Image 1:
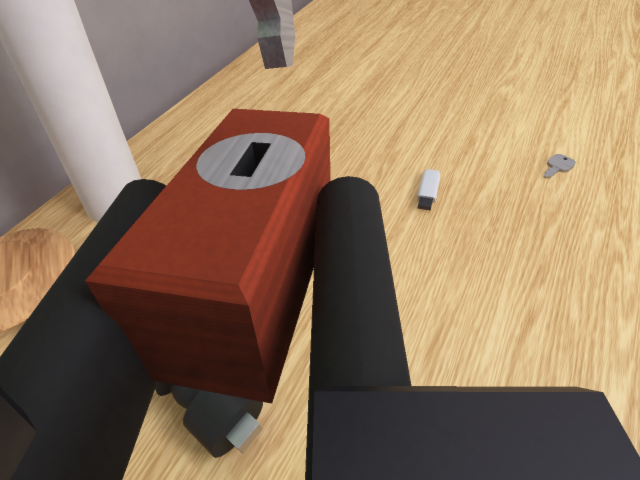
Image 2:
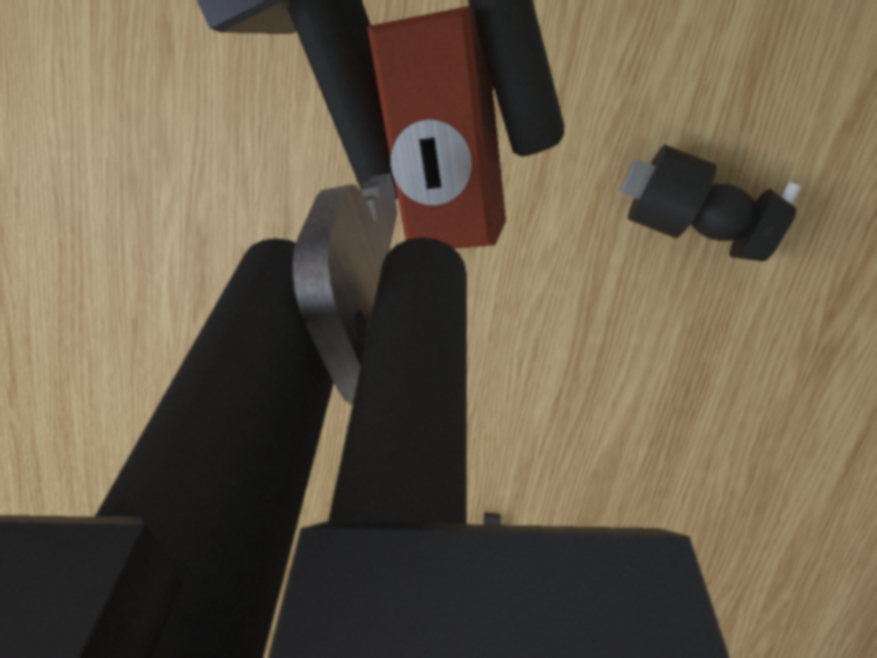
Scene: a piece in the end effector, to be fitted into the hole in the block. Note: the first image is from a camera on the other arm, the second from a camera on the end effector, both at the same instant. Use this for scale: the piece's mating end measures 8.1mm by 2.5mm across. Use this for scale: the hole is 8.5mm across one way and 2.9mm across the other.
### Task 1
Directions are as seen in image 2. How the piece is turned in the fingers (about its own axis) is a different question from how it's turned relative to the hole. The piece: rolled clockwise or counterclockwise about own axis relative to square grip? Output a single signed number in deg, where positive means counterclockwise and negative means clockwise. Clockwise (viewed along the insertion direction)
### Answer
11
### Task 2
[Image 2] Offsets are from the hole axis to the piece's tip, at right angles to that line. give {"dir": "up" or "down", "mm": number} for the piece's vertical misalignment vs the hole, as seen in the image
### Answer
{"dir": "down", "mm": 1.3}
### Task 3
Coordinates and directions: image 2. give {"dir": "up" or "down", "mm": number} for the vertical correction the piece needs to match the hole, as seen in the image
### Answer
{"dir": "up", "mm": 1.3}
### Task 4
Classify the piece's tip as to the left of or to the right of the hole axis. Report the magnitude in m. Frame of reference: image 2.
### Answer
Left, 0.0047 m
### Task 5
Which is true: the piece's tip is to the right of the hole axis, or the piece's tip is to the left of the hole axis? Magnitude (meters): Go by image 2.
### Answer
Left, 0.0047 m
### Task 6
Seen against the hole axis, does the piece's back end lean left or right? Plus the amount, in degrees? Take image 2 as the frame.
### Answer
Right, 10°
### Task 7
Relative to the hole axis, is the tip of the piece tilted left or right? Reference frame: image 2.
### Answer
Left
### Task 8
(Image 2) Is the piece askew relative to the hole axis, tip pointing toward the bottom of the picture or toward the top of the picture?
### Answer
Up
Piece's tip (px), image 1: (279,67)
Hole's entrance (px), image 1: (251,158)
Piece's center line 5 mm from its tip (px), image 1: (272,16)
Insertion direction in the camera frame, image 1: [0.03, 0.74, 0.67]
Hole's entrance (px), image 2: (430,163)
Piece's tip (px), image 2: (384,182)
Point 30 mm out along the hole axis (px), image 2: (376,200)
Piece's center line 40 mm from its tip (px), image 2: (339,358)
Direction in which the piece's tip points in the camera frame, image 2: [0.04, -0.64, 0.76]
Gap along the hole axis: 0.0116 m
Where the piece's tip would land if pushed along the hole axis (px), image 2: (404,170)
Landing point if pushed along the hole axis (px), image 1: (288,159)
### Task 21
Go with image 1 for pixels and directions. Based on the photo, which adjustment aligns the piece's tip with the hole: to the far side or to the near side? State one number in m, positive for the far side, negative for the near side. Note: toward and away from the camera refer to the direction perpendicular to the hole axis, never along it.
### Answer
0.0012
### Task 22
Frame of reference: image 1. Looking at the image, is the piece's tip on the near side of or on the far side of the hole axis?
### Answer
Near side
